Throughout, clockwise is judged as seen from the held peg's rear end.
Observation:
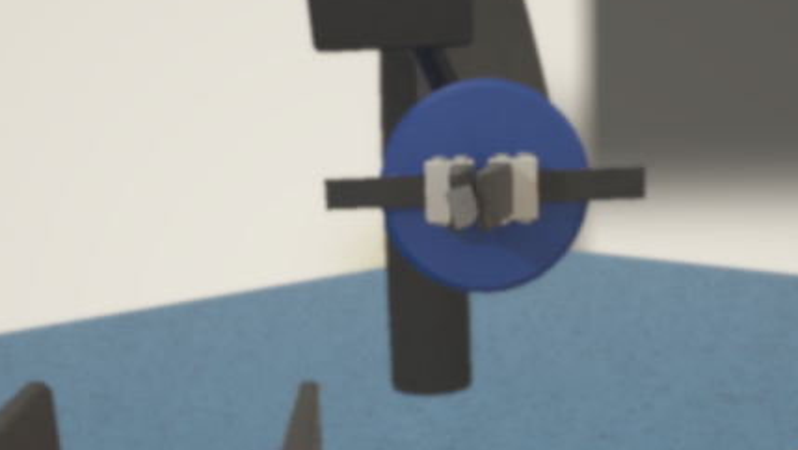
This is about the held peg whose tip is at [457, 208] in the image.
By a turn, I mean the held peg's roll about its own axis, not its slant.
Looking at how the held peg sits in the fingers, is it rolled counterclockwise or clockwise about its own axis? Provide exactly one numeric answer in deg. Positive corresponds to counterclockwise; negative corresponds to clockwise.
-17.1
